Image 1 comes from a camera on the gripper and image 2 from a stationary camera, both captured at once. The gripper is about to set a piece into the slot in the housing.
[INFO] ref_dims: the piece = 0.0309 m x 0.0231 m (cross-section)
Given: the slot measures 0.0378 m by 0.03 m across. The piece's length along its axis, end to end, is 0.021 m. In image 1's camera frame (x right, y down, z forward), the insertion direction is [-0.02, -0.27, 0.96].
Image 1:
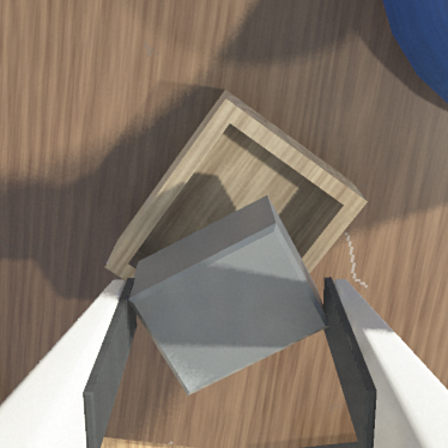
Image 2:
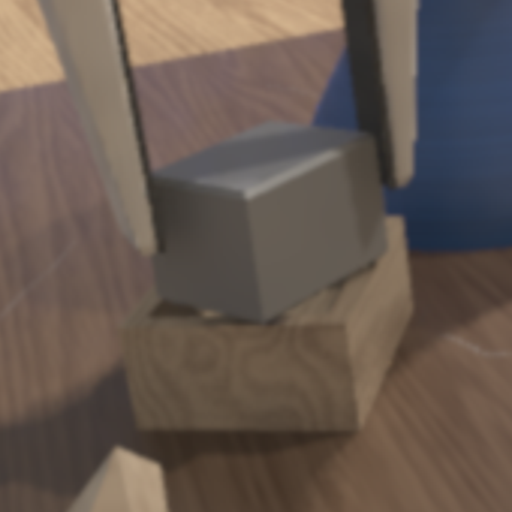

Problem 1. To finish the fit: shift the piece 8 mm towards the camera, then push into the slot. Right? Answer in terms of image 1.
No. Turn the piece 26° counterclockwise, as seen from its back end. Then make that move, and slide it straight in.
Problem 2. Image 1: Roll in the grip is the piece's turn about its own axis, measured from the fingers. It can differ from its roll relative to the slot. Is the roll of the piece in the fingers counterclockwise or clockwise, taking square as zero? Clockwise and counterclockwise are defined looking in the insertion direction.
Counterclockwise
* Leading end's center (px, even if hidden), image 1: (227, 271)
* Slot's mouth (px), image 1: (234, 234)
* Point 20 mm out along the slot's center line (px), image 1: (236, 268)
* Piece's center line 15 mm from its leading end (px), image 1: (229, 300)
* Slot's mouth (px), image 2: (268, 268)
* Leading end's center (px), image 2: (275, 278)
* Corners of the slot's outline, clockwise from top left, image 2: (217, 230), (378, 224), (328, 314), (146, 317)
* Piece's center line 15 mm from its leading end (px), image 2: (263, 191)
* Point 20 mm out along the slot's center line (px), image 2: (250, 155)
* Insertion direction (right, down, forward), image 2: [0.13, 0.93, 0.36]
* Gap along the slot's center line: 1 mm
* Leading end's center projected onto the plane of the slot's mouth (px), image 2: (276, 285)
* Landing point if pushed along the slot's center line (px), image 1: (227, 269)
